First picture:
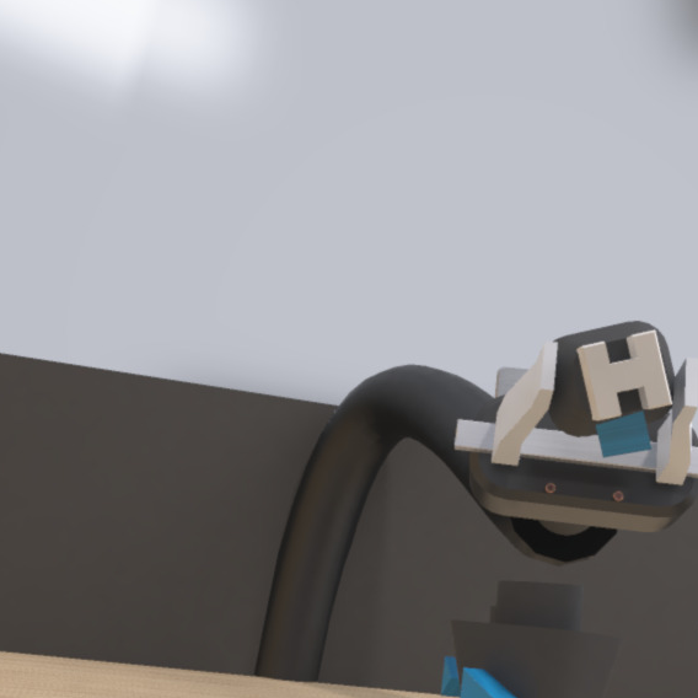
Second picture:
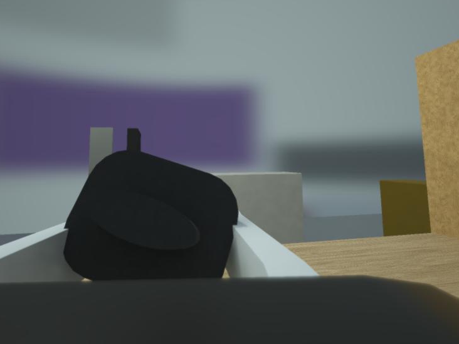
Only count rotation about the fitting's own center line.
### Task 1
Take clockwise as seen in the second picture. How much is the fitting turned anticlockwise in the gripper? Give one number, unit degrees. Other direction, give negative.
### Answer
-19
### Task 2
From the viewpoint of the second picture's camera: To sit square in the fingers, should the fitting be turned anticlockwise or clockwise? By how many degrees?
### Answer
anticlockwise, 19 deg
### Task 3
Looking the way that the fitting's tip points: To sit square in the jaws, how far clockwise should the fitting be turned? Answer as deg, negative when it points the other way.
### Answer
-19
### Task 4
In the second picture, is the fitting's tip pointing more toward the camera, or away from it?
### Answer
away
